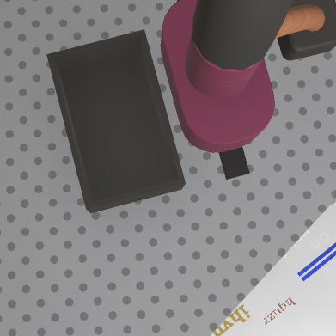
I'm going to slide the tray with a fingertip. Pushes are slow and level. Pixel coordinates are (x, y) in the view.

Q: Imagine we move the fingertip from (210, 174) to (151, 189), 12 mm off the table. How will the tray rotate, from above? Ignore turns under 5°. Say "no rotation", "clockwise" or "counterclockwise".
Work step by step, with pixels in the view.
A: In the view, it goes mostly left.
The center of mass is at (116, 125).
The push's line passes below the center of mass.
Pushing left, below the center of mass, turns it clockwise.
Answer: clockwise
